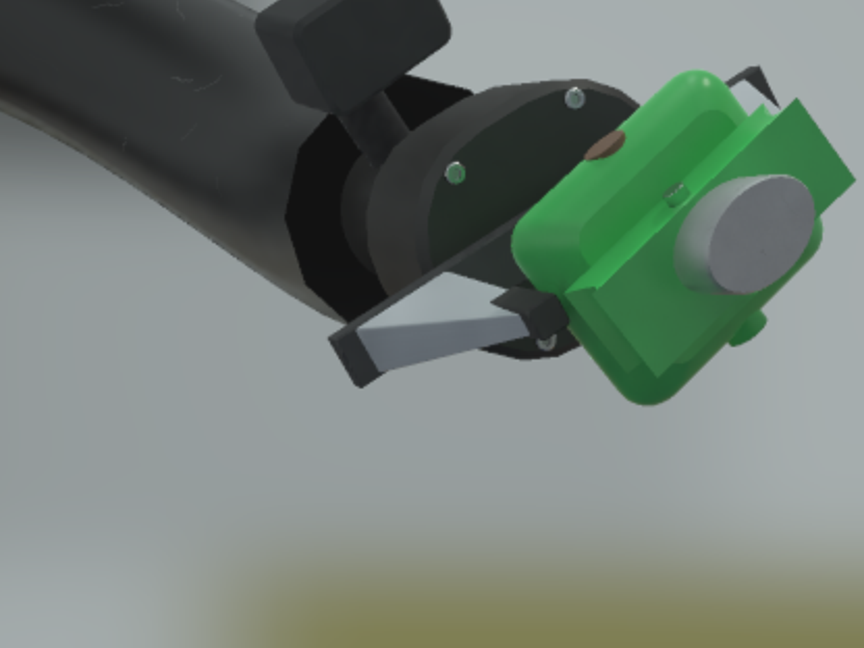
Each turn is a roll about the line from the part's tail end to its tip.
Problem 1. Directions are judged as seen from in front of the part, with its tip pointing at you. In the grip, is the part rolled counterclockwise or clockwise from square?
Counterclockwise
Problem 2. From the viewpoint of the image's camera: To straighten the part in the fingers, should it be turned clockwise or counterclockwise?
Clockwise
